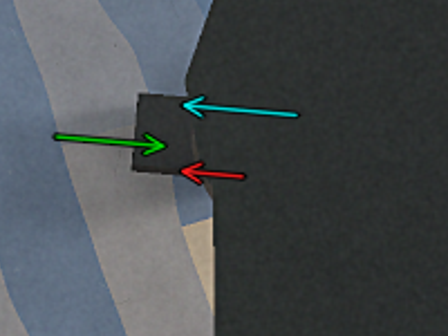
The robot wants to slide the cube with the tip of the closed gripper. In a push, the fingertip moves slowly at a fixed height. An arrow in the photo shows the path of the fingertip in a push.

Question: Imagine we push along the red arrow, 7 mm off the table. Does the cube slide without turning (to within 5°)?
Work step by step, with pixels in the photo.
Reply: The push goes from (243, 176) to (182, 171).
In the photo, it goes mostly left.
The center of mass is at (169, 136).
The push's line passes below the center of mass.
Pushing left, below the center of mass, turns it clockwise.
Answer: No.
